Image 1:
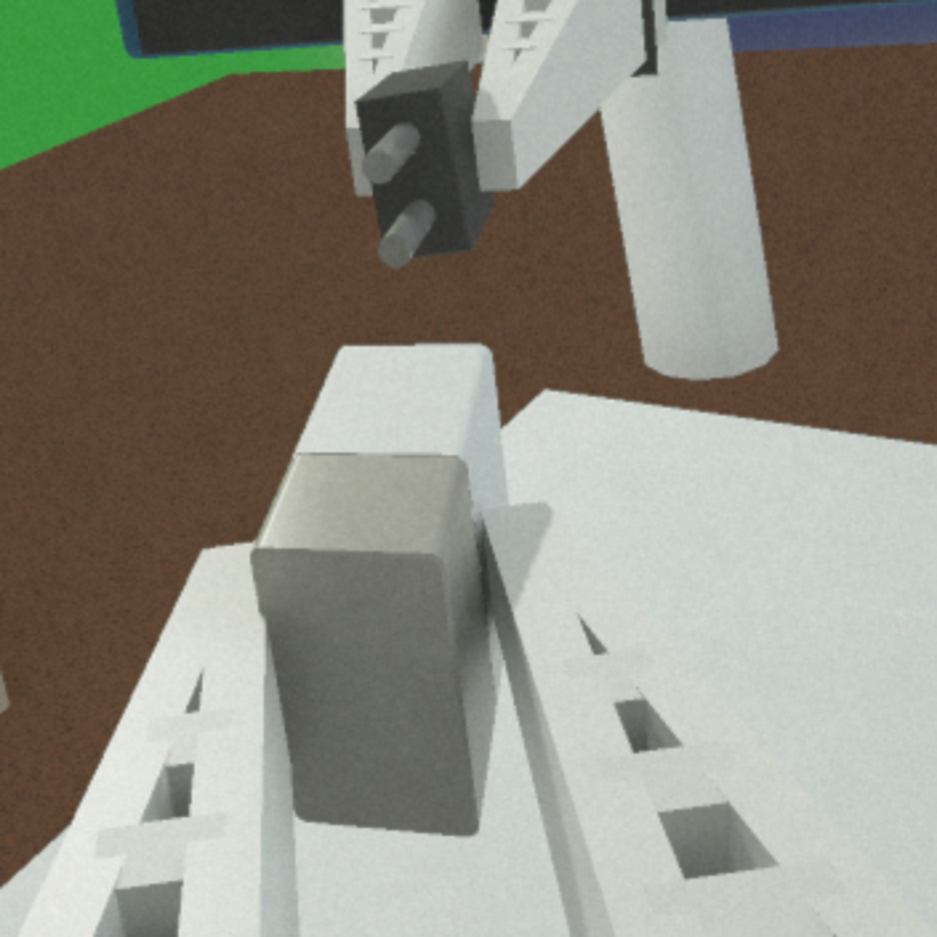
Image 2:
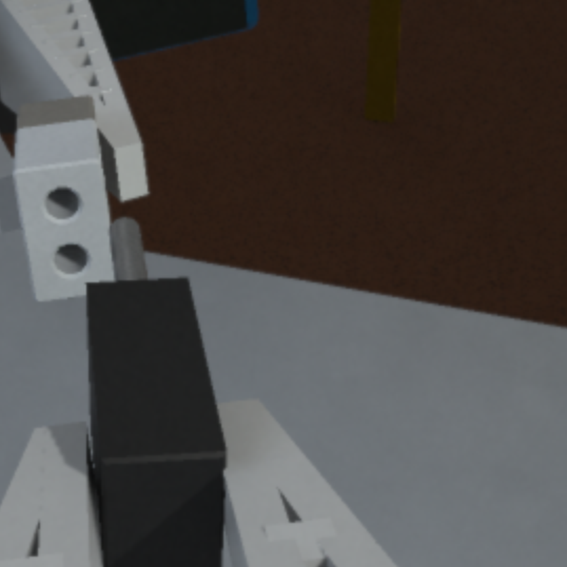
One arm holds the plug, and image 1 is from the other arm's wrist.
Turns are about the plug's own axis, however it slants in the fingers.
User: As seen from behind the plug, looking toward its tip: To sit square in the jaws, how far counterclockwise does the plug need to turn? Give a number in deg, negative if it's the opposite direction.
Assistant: +6
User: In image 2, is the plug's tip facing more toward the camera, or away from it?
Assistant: Away
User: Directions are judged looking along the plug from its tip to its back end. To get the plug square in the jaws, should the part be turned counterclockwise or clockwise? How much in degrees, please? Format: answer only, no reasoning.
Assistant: Clockwise, 6°
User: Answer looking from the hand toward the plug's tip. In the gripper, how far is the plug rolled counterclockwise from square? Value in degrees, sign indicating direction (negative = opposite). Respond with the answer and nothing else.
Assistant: -6
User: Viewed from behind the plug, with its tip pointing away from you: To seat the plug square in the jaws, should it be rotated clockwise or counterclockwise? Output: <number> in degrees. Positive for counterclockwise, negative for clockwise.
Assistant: +6
